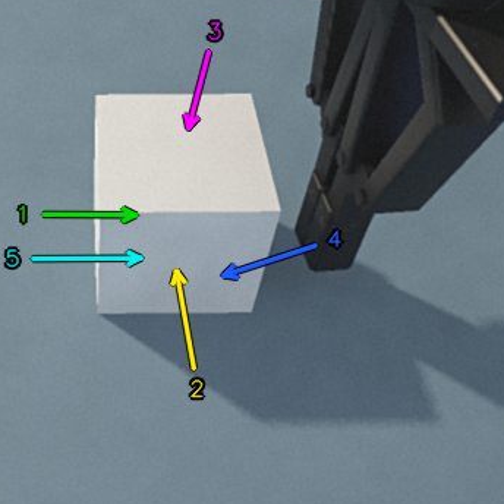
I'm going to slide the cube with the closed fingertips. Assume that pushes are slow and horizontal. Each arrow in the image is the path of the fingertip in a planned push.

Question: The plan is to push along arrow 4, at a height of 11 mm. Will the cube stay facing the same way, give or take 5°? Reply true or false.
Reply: false
